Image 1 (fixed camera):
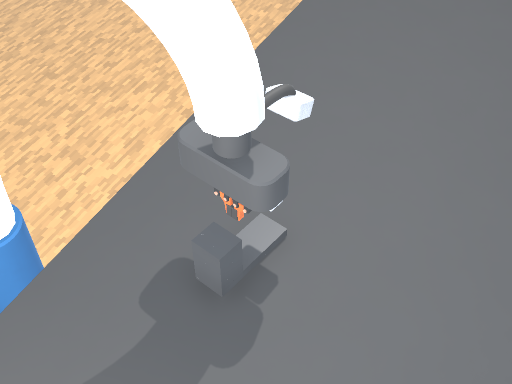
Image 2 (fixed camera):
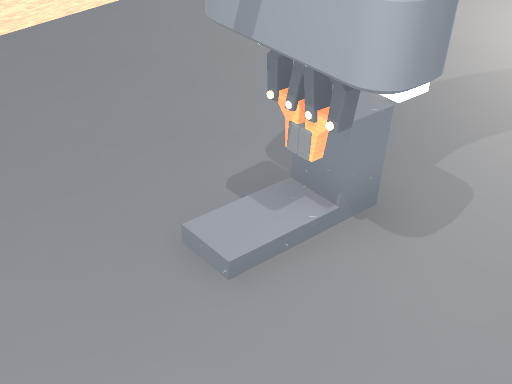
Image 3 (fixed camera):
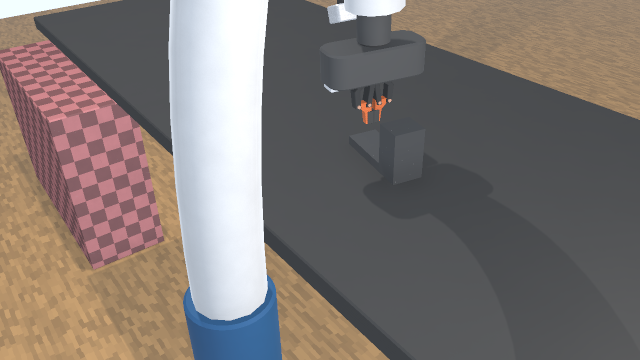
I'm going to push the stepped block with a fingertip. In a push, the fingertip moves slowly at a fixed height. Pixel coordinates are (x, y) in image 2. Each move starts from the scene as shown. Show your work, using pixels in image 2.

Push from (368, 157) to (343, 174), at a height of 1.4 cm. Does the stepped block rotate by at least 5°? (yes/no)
Center of mass: (316, 172)
Looking along the push, its line passes 0.3 cm left of the center of mass.
That leaves almost no lever to turn it.
Answer: no

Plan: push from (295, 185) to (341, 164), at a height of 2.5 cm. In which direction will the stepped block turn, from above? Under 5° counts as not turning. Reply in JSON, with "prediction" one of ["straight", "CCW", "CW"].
Center of mass: (316, 172)
The line of the push goes through the center of mass.
That leaves almost no lever to turn it.
Answer: {"prediction": "straight"}
